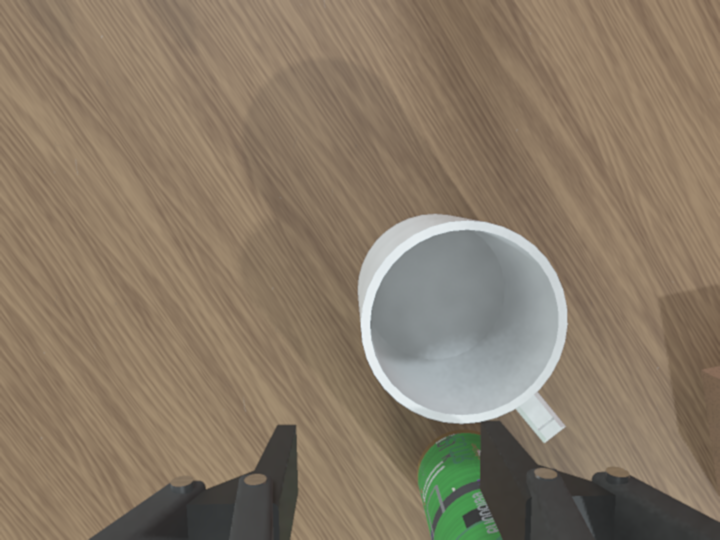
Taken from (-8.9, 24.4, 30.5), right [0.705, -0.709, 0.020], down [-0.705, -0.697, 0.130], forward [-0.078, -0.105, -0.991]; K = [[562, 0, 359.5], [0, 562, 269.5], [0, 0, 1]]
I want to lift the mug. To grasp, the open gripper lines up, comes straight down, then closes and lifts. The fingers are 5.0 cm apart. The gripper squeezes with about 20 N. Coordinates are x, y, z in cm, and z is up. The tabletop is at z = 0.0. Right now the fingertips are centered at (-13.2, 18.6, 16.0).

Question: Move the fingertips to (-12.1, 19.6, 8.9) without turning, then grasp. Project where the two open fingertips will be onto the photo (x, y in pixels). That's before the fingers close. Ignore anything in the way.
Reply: (313, 340) and (440, 337)

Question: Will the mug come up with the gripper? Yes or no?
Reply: No
